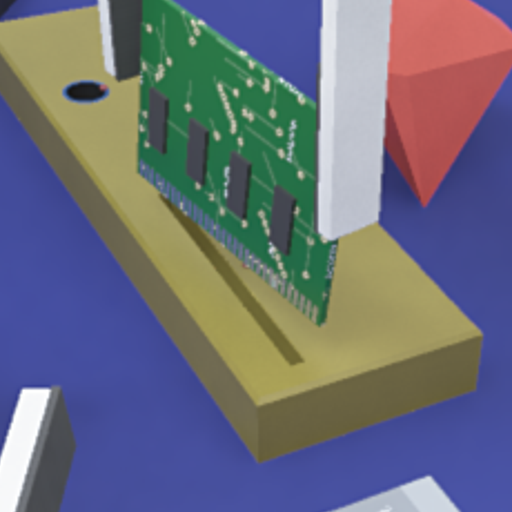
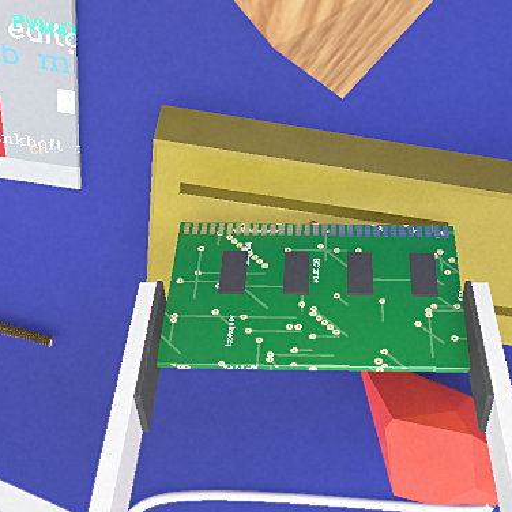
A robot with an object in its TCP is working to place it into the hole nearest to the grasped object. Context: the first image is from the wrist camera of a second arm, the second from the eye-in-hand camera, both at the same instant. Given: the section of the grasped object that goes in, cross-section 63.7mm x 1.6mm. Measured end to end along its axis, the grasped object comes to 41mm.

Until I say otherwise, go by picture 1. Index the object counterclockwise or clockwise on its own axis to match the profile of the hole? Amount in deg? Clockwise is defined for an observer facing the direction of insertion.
10 degrees clockwise

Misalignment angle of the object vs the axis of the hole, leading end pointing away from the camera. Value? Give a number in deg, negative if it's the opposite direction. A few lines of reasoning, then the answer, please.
If it were straight, the object would be seen about 55° from end-on
It's seen about 58° from end-on
Its rear end leans 58 - 55 = 3° farther from the camera, so its leading end points closer to the camera
Answer: -3

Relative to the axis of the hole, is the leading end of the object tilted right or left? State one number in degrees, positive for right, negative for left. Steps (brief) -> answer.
Leading end at x=225, y=244
30 mm back along its center line: x=237, y=108
If it were straight, that would be at x=220, y=110
The difference has a component of 17.3 px right
At about 5.4 px/mm, that's 17.3 / 5.4 = 3.2 mm
Its rear end leans asin(3.2 / 30) = 6° that way, so its leading end points left
Answer: -6

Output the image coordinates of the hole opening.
x=226, y=271

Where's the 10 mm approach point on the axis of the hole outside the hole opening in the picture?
x=224, y=230

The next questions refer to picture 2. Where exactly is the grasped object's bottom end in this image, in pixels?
x=316, y=225

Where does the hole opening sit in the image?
x=316, y=208

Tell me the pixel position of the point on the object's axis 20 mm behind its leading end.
x=315, y=290

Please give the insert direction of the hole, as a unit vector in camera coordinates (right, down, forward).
[0.00, -0.71, 0.70]

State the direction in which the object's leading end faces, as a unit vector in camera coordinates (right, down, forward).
[0.02, -0.79, 0.61]

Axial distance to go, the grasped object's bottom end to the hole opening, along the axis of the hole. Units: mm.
6.5 mm

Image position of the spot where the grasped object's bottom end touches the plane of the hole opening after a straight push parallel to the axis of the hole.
x=316, y=208

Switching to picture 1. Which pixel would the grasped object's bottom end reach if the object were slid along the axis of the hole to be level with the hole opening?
x=226, y=271
